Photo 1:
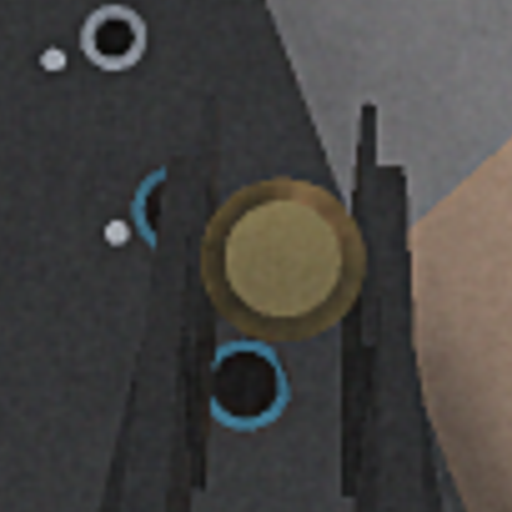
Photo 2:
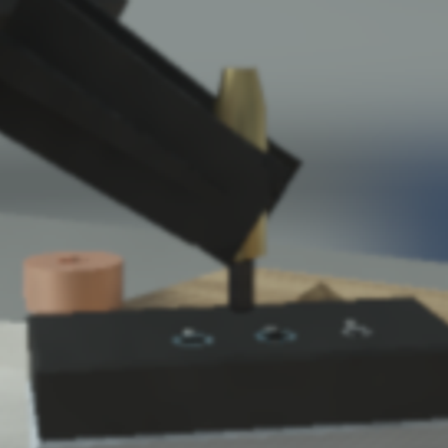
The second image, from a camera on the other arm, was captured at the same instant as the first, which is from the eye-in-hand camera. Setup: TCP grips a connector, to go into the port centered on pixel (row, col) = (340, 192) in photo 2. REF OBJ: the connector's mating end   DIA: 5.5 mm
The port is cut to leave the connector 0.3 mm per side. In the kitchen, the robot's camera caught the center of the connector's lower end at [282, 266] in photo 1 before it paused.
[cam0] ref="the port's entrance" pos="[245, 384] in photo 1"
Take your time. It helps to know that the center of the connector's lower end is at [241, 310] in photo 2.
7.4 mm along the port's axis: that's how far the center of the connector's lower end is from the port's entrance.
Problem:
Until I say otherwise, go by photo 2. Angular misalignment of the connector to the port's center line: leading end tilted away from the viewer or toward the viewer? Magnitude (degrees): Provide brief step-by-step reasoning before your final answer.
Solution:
If it were straight, the connector would be seen about 77° from end-on
It's seen about 77° from end-on
Its rear end leans 77 - 77 = 0°
=> 0°

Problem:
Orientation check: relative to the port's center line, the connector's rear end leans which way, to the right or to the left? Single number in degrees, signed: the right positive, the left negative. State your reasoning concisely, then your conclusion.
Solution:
Leading end at [241, 310]
30 mm back along its center line: [240, 154]
If it were straight, that would be at [241, 154]
The difference has a component of 1.4 px to the left
At about 5.34 px/mm, that's 1.4 / 5.34 = 0.3 mm
Its rear end leans asin(0.3 / 30) = 1° that way, so its leading end points to the right
=> -1

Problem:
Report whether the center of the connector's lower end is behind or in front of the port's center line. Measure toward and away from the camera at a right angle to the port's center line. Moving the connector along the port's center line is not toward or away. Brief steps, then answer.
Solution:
Leading end at [241, 310], port at [192, 340]
Gap along the axis ≈ 7.4 mm
Pushed straight in, it lands at [241, 346]
Its miss has a component of 6.9 px toward the viewer
Scale that way ≈ 1.26 px/mm
Offset = 6.9 / 1.26 = 5.5 mm
=> In front
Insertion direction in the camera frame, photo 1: [-0.04, 0.17, 0.98]
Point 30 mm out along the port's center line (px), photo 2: [191, 190]
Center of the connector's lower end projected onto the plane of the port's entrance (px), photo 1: [282, 267]
